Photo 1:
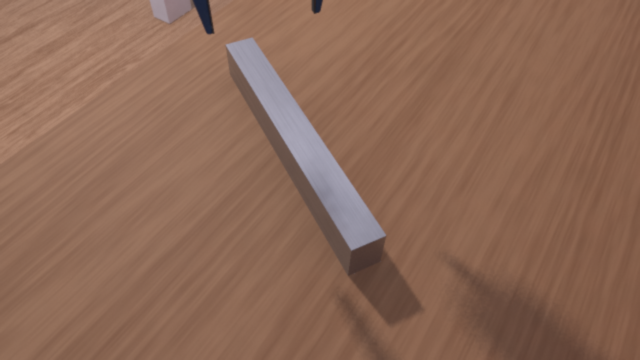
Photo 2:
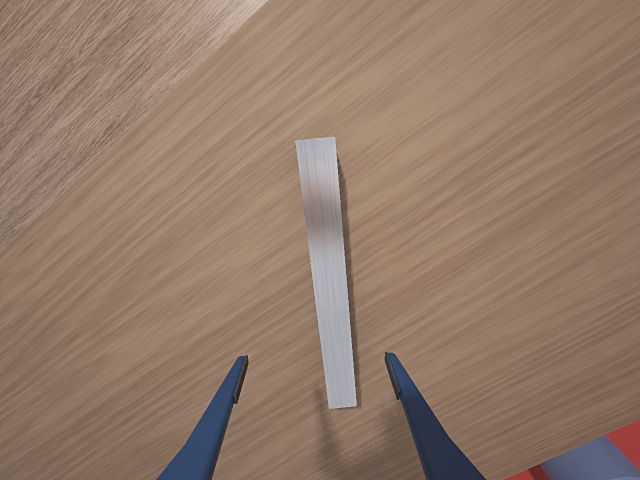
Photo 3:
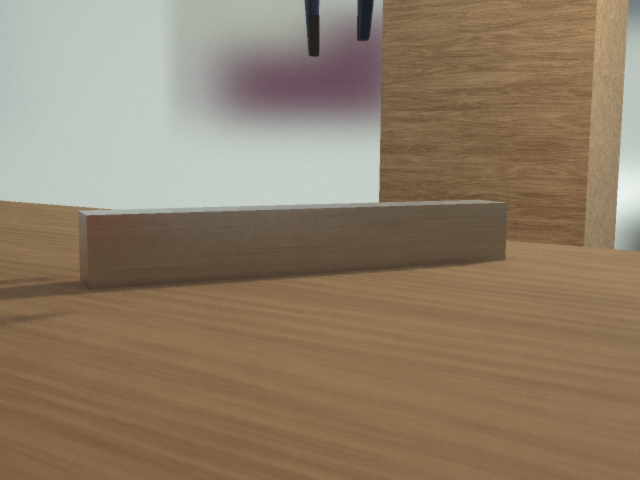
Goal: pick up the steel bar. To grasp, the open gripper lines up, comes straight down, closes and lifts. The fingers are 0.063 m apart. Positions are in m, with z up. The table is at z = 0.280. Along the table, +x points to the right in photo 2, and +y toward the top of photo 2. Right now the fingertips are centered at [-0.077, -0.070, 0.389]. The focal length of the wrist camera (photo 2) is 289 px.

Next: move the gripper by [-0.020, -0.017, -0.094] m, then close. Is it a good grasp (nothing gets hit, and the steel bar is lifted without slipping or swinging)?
No.

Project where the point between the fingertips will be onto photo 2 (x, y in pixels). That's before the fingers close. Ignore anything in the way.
[290, 288]

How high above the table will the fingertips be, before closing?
0.015 m
